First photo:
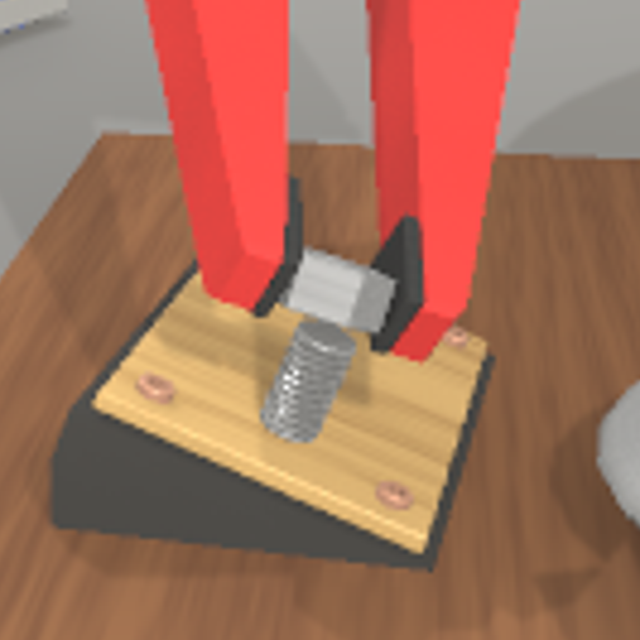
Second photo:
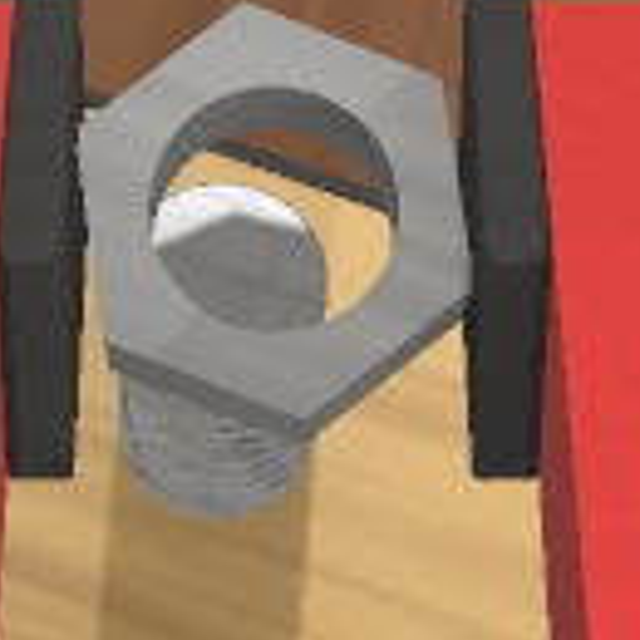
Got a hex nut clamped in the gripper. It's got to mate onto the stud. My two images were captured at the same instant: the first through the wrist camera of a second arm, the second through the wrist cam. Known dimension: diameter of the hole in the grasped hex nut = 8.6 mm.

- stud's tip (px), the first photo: (327,334)
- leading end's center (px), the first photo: (321,314)
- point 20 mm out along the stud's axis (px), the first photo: (390,189)
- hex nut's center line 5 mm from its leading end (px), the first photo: (334,275)
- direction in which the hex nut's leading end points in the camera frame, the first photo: [-0.32, 0.94, 0.12]
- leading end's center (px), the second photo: (272,245)
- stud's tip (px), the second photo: (222,270)
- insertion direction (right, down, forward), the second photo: [-0.03, 0.52, 0.86]
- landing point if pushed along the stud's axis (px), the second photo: (270,274)
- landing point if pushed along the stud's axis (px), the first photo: (314,330)

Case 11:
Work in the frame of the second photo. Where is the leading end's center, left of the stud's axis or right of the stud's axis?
right

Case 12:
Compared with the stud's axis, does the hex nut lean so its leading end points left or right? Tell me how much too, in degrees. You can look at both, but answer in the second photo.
0°

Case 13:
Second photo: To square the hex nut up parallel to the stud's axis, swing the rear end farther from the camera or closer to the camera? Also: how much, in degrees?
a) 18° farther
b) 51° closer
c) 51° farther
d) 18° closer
a

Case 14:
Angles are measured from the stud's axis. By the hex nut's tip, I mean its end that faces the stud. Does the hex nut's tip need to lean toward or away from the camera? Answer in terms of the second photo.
It needs to lean toward the camera.

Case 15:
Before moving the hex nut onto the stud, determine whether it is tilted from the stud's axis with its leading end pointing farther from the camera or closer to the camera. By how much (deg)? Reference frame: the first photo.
closer, 17°

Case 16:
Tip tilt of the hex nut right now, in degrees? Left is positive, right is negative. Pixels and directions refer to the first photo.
-5°

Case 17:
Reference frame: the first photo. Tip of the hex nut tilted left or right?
Right
